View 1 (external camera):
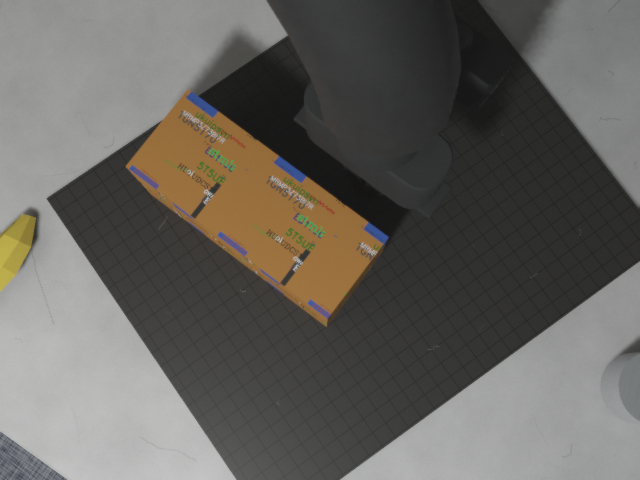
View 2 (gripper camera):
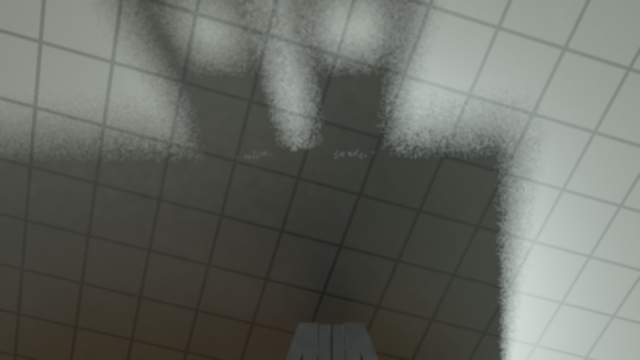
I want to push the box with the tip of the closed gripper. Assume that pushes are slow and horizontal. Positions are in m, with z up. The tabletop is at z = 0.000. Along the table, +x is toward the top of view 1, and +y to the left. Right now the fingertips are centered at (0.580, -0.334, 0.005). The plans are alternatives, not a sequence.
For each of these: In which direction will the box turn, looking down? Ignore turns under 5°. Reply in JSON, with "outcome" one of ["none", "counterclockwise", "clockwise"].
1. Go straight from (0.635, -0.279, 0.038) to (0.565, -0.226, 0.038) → {"outcome": "counterclockwise"}
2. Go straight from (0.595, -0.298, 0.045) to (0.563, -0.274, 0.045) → {"outcome": "none"}
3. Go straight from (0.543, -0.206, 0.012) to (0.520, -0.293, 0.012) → {"outcome": "counterclockwise"}
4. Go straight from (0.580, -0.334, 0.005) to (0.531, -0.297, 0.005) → {"outcome": "clockwise"}
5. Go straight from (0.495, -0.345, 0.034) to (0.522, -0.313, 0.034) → {"outcome": "none"}
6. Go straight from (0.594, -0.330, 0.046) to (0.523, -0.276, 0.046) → {"outcome": "clockwise"}
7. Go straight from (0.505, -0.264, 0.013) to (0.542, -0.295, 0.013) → {"outcome": "counterclockwise"}
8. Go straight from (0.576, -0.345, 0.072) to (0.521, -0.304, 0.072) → {"outcome": "clockwise"}
